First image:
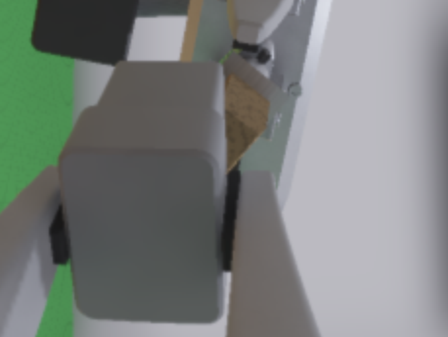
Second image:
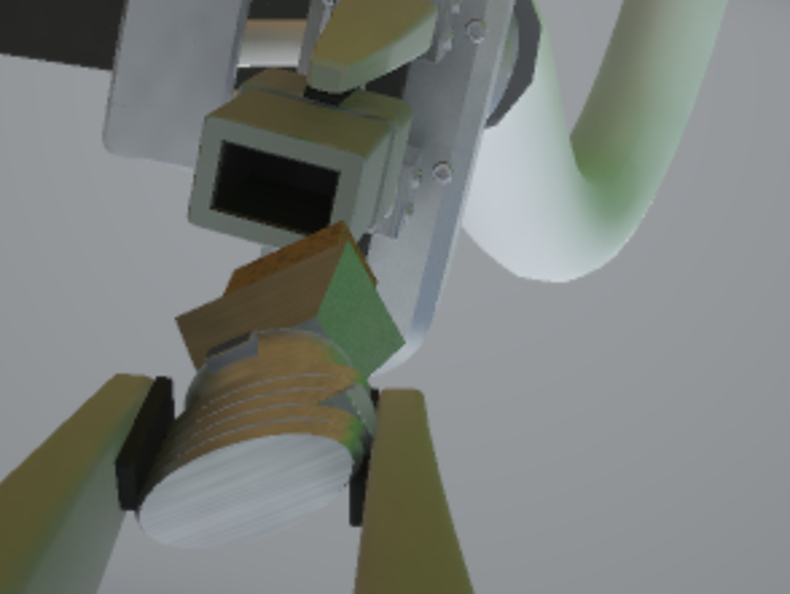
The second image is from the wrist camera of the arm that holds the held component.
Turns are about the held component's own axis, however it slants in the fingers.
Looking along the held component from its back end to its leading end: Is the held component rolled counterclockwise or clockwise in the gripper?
Counterclockwise
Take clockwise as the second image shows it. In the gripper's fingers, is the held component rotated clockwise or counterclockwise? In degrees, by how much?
Counterclockwise, 28°
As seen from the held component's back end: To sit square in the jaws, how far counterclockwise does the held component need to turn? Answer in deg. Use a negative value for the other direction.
-28
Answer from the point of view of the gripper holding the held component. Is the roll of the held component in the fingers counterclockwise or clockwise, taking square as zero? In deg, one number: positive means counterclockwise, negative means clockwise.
28
